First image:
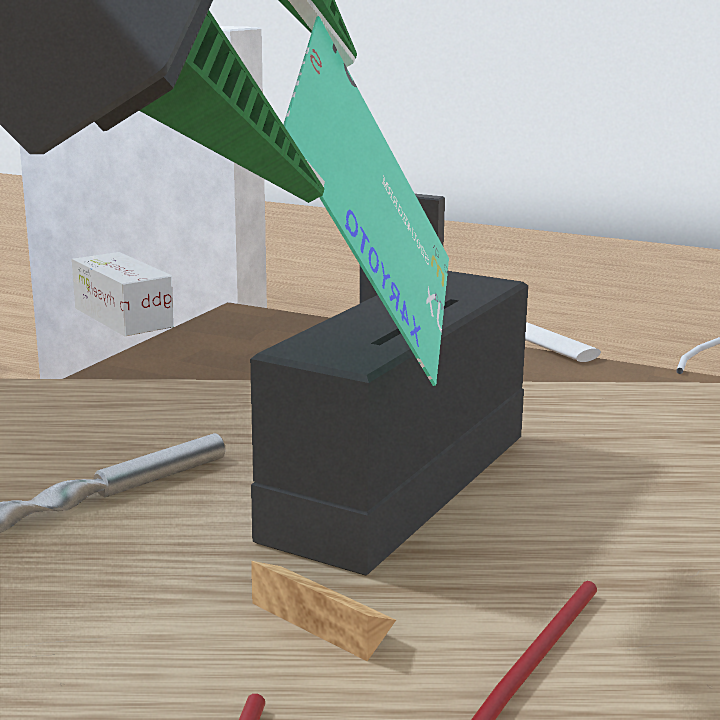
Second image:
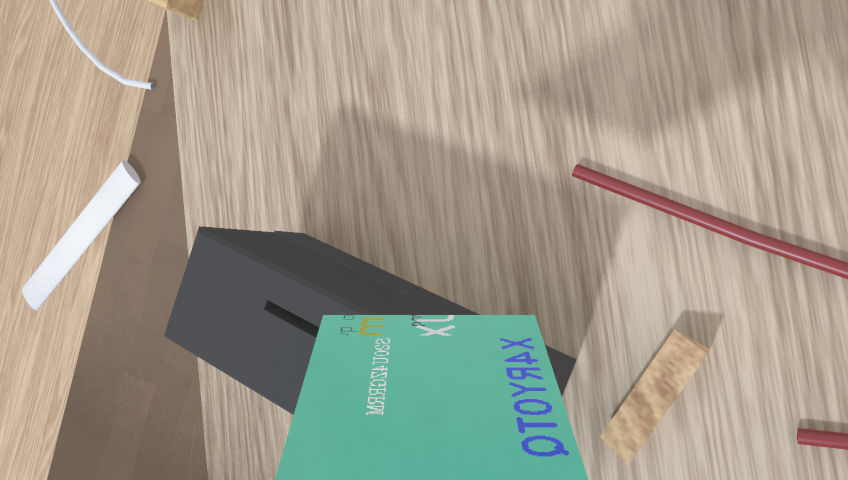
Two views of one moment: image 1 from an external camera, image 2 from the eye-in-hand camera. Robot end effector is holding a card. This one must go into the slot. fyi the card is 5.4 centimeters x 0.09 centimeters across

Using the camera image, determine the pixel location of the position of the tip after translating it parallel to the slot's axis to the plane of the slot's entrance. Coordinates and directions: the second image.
(447, 313)

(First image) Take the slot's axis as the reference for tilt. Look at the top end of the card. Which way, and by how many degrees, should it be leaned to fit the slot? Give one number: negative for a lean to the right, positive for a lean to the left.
-25.0°

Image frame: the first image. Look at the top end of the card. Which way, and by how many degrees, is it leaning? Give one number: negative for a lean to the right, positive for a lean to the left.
+25.0°

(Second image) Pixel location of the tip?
(429, 315)

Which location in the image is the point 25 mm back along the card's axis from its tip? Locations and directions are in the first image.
(405, 254)

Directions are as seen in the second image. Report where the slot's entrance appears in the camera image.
(337, 343)

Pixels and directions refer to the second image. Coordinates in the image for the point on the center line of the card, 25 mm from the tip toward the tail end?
(429, 367)

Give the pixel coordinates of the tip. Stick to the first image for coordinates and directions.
(441, 318)

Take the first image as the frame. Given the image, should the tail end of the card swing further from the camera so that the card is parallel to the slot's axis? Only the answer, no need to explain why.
Yes

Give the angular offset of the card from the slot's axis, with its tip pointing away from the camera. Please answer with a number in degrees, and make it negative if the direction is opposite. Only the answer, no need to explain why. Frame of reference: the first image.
23.9

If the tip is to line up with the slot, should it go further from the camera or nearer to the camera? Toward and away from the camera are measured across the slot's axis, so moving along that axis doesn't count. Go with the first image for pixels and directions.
Further

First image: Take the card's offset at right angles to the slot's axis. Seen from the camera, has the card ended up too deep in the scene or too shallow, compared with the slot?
Too shallow

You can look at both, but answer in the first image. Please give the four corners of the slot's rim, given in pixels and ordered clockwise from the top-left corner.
(370, 343), (450, 299), (459, 300), (379, 345)

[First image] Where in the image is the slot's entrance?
(417, 320)

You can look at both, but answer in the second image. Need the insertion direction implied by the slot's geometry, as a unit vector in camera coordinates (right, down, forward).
[0.43, 0.04, 0.90]

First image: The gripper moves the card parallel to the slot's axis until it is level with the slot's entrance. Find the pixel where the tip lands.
(440, 357)

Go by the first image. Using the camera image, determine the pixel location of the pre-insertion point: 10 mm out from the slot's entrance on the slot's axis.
(418, 290)

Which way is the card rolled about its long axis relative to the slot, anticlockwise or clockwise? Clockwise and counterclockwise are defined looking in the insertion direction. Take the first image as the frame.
Anticlockwise

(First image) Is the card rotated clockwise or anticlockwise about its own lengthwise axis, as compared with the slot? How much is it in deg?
16.8° anticlockwise

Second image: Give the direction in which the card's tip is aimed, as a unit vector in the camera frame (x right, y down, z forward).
[0.00, -0.36, 0.93]
